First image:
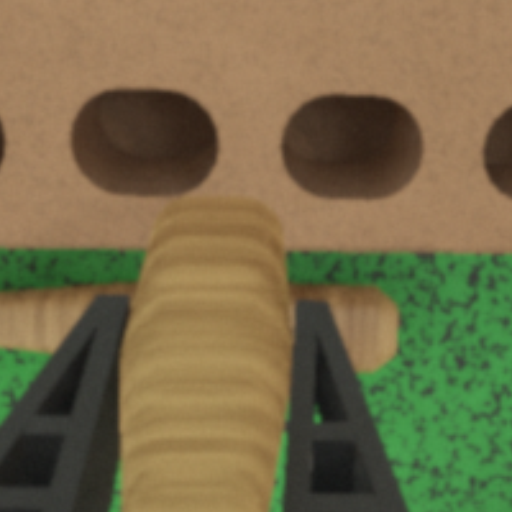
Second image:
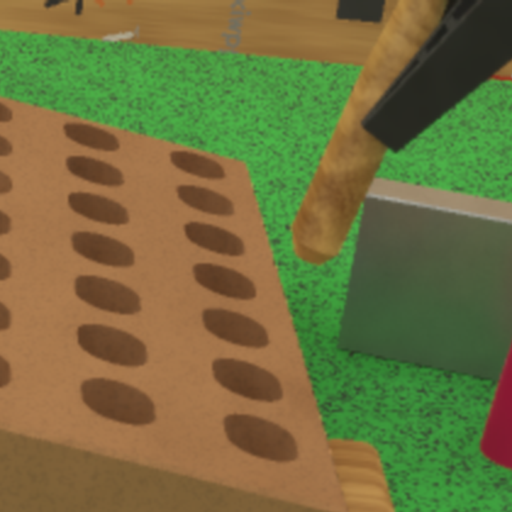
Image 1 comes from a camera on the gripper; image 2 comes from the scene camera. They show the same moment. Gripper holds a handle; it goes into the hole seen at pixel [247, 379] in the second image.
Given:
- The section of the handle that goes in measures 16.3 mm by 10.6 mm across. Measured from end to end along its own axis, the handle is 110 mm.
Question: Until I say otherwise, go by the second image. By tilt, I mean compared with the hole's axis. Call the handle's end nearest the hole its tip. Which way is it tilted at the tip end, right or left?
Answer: left
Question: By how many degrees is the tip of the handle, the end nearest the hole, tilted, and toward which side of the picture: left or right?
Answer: 5° to the left
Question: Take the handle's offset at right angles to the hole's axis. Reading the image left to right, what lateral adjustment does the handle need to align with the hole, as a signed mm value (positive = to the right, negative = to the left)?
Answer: -3.5 mm
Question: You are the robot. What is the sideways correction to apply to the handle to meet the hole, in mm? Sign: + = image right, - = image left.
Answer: -3.5 mm
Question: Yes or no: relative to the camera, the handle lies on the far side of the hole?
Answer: Yes
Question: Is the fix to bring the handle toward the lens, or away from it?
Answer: Toward the lens, 12.6 mm.
